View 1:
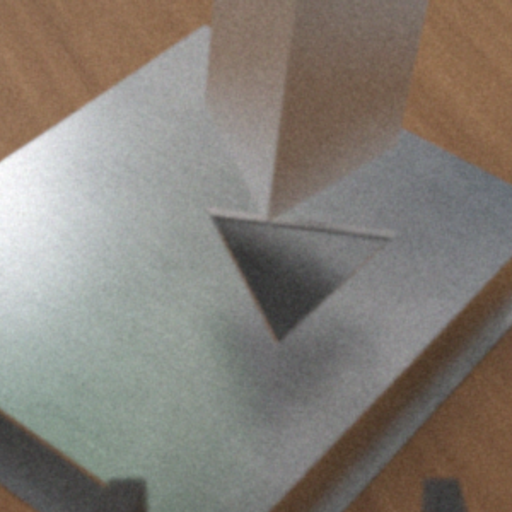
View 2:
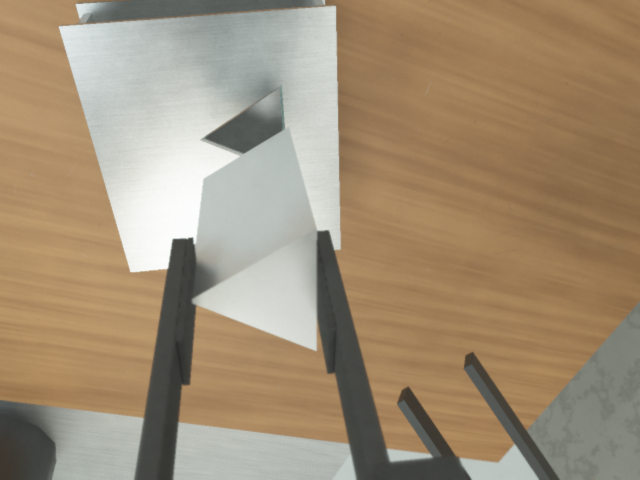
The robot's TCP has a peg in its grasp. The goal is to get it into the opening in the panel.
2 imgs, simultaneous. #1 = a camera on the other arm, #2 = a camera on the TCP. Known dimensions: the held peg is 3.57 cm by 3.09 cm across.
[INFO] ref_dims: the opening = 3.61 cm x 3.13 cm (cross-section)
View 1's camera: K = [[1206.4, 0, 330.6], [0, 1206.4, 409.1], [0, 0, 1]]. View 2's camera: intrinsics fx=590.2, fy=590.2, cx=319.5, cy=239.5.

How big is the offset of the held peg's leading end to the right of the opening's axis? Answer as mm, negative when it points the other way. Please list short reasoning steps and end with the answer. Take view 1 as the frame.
Tip at [290, 154], opening at [293, 259]
Gap along the axis ≈ 27.9 mm
Pushed straight in, it lands at [285, 267]
Its miss has a component of 8.4 px left
Scale that way ≈ 5.16 px/mm
Offset = 8.4 / 5.16 = 1.6 mm
Answer: -1.6

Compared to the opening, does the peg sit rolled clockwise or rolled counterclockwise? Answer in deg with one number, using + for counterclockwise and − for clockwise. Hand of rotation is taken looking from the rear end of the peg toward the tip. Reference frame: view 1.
-4

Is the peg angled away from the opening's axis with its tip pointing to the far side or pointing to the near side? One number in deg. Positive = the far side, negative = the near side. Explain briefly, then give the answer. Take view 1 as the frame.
If it were straight, the peg would be seen about 50° from end-on
It's seen about 56° from end-on
Its rear end leans 56 - 50 = 6° to the far side, so its tip points to the near side
Answer: -6

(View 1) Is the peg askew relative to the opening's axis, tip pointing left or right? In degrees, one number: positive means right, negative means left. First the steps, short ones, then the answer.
Tip at [290, 154]
20 mm back along its center line: [304, 52]
If it were straight, that would be at [294, 58]
The difference has a component of 10.3 px right
At about 6.16 px/mm, that's 10.3 / 6.16 = 1.7 mm
Its rear end leans asin(1.7 / 20) = 5° that way, so its tip points left
Answer: -5

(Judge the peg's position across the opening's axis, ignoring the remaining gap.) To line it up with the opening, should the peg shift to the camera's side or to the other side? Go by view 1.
the other side
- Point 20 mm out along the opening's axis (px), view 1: [297, 181]
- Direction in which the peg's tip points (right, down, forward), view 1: [-0.15, 0.69, 0.71]
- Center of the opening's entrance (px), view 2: [256, 134]
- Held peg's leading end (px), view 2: [261, 176]
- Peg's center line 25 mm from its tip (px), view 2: [264, 204]
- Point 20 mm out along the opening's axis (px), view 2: [259, 158]
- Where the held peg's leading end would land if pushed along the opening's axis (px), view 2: [257, 141]
